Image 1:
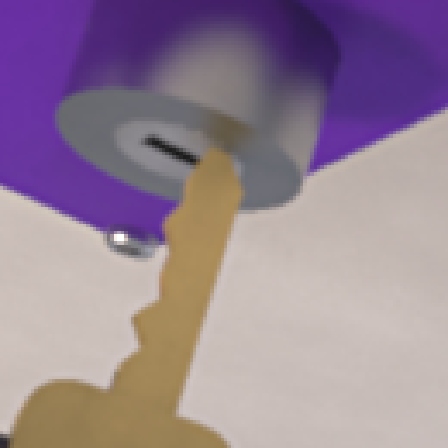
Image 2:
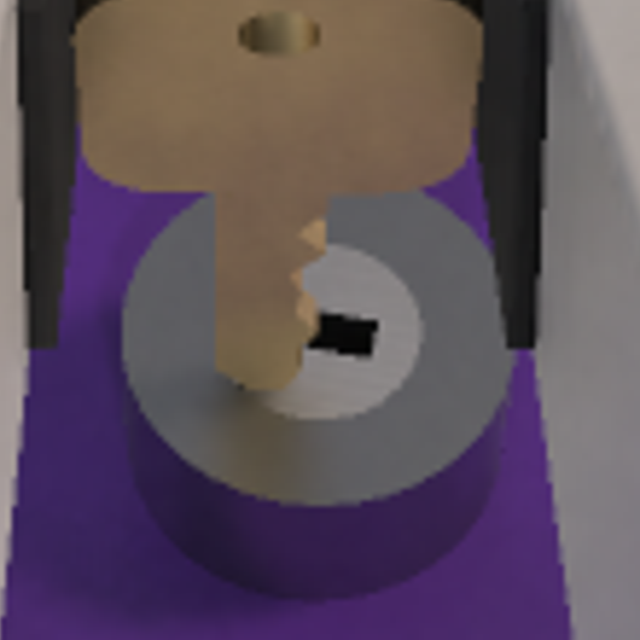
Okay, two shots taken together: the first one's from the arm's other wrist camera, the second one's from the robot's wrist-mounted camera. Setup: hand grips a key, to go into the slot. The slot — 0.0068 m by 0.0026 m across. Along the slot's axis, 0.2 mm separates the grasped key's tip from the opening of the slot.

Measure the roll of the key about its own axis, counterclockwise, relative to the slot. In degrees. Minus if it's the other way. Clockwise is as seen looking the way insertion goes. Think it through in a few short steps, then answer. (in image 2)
Across its tip, its midline runs from (252, 375) to (284, 375)
Matched to the slot, that would run from (253, 372) to (283, 378)
So it's rolled about 13° counterclockwise
=> +13

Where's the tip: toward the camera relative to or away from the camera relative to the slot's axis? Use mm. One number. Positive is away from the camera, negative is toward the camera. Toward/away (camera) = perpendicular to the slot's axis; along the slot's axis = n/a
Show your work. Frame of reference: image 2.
Image 2: tip at (268, 375), slot at (318, 330)
Image 1: tip at (217, 155), slot at (178, 153)
Let g be the gap along the axis, d the offset away from image 2's camera, and s the offset to the right in image 2
s ≈ -2.9 mm
In image 2 it looks -2.8 mm out along the axis: 0.51 g + 0.86 d + 0.01 s = -2.8
In image 1 it looks -0.9 mm out along the axis: 0.92 g + 0.38 d - 0.06 s = -0.9
Solving: g = 0.2 mm, d = -3.4 mm
=> -3.4

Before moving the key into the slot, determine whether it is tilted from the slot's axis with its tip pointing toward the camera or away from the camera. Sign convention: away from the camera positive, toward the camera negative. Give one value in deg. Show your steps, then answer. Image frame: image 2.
If it were straight, the key would be seen about 30° from end-on
It's seen about 26° from end-on
Its back end leans 30 - 26 = 4° toward the camera, so its tip points away from the camera
=> +4

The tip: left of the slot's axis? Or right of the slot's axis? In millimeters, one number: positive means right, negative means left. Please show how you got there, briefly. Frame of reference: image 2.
Tip at (268, 375), slot at (318, 330)
Gap along the axis ≈ 0.2 mm
Pushed straight in, it lands at (268, 377)
Its miss has a component of 49.2 px left
Scale that way ≈ 17.04 px/mm
Offset = 49.2 / 17.04 = 2.9 mm
=> -2.9

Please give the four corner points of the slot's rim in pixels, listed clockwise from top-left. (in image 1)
(140, 141), (152, 134), (216, 164), (203, 171)

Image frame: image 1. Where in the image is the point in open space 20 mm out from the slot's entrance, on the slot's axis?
(113, 355)

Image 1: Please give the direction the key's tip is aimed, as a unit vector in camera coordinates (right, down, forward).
[0.29, -0.92, 0.27]

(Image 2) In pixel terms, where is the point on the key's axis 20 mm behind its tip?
(273, 213)

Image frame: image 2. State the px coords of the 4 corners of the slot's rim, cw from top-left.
(267, 301), (379, 322), (370, 359), (258, 338)

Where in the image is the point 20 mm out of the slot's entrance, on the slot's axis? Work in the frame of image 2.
(325, 141)

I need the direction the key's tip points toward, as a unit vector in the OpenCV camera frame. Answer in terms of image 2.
[-0.01, 0.57, 0.82]

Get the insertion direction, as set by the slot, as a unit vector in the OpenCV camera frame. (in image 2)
[0.00, 0.63, 0.78]

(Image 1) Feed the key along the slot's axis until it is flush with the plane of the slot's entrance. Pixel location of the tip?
(217, 152)
